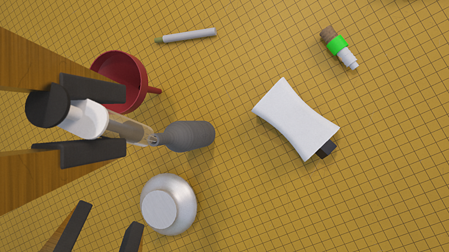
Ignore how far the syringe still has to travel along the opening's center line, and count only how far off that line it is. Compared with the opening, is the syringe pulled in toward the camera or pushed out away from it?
Pulled in
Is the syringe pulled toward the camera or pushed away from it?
pulled
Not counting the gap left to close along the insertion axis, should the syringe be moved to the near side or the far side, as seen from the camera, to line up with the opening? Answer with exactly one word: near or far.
far
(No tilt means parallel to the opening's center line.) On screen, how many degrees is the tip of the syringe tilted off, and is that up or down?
9.5°, down
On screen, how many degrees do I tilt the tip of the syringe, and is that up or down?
9.5°, up
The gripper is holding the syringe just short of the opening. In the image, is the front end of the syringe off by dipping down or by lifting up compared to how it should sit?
down
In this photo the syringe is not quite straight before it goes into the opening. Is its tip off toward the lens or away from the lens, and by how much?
Away from the lens, 9.1°
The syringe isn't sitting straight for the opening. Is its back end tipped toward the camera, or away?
Toward
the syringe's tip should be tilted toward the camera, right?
yes
